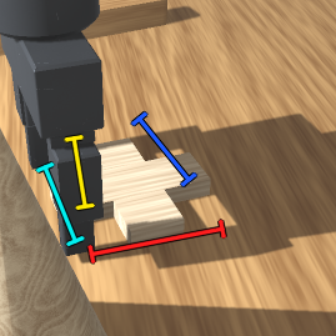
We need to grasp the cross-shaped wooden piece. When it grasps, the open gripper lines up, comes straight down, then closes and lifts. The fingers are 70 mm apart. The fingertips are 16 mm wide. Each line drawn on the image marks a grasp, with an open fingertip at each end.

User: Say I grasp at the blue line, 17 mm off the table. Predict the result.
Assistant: The fingers miss it, and close on air.
